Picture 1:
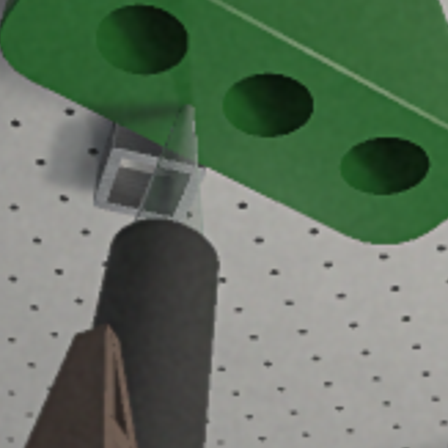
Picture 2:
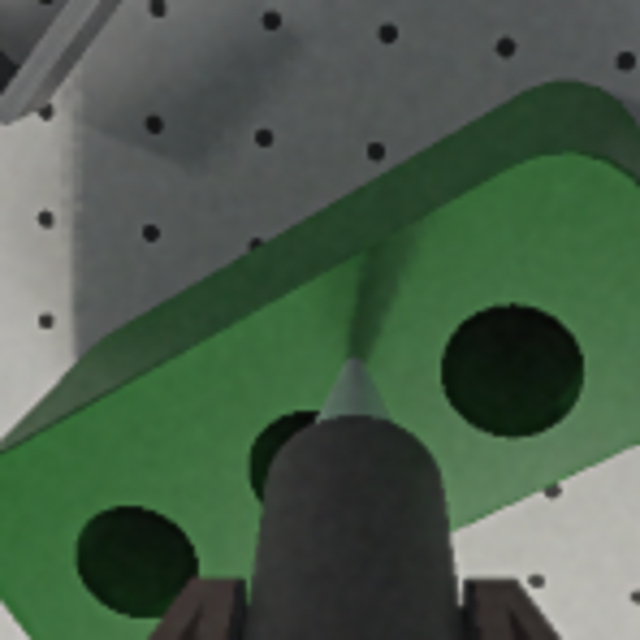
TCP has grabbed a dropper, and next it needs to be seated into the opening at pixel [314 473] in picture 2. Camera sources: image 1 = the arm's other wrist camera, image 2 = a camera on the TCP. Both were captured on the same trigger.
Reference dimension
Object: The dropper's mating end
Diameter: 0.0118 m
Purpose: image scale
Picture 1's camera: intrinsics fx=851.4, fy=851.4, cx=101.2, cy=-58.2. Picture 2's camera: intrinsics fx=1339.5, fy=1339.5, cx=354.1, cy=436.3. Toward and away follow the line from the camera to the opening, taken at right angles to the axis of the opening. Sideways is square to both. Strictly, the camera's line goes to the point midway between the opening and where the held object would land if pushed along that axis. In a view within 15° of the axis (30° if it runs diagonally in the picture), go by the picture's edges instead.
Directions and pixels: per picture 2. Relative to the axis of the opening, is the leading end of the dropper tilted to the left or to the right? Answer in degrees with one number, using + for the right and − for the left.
-7

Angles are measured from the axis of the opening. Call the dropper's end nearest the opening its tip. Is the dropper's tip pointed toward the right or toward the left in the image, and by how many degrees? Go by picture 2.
Toward the left, 7°

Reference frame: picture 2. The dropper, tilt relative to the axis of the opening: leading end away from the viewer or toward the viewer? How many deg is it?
4° away

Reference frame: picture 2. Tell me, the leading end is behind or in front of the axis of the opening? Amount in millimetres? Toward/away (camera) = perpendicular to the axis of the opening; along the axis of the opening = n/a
14 mm in front

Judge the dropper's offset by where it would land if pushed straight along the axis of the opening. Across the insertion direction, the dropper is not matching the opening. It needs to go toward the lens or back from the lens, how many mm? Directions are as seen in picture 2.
Back from the lens, 14 mm.

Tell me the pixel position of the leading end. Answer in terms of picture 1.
(186, 109)

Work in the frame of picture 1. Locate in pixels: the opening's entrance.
(267, 106)

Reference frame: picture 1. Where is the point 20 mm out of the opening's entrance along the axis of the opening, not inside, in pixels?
(275, 200)

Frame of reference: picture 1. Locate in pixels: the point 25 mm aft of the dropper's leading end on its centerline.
(170, 215)

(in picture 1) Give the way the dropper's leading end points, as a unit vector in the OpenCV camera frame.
[0.18, -0.46, 0.87]

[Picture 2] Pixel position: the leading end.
(354, 367)

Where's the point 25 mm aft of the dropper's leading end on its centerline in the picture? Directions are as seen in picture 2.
(354, 459)

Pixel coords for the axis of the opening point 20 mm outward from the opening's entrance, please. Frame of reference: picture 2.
(280, 556)

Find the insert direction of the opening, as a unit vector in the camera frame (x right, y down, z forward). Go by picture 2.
[0.14, -0.40, 0.91]

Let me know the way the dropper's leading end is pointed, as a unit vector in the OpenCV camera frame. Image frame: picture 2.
[0.00, -0.38, 0.92]

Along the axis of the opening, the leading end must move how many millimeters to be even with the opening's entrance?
0 mm

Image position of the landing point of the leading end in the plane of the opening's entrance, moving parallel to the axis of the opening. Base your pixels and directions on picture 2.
(355, 366)

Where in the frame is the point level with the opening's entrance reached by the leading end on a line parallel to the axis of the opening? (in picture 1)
(186, 108)

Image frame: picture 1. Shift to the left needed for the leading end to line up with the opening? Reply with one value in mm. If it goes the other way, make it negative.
-14

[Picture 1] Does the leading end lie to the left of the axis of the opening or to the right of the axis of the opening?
left
